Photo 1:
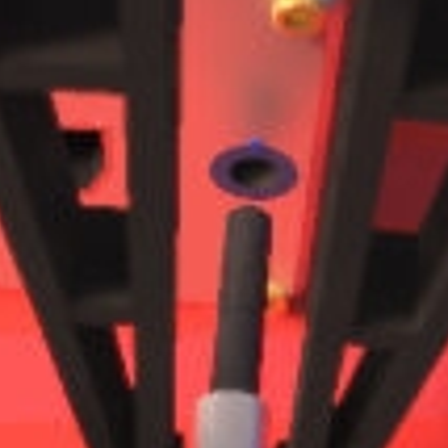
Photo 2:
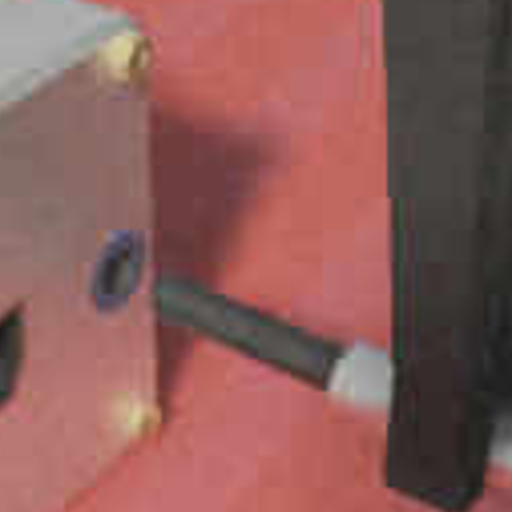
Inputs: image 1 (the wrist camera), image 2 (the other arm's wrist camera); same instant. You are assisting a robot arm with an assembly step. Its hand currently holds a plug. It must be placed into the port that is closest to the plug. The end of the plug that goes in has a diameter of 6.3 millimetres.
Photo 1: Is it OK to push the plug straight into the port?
Yes. It's lined up and straight, so guide it straight in.
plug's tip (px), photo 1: (249, 215)
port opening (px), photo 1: (254, 173)
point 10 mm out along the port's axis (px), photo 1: (249, 232)
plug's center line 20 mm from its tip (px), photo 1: (239, 341)
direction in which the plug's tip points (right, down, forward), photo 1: [0.08, -0.92, 0.39]
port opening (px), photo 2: (119, 272)
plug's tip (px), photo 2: (160, 291)
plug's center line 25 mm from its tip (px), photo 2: (315, 361)
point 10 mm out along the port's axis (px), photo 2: (177, 298)
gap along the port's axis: 7 mm
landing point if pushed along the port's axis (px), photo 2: (118, 273)
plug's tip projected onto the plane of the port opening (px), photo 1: (253, 173)

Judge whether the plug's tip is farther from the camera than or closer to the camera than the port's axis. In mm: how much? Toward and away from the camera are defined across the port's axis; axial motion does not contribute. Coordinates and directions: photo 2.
0 mm
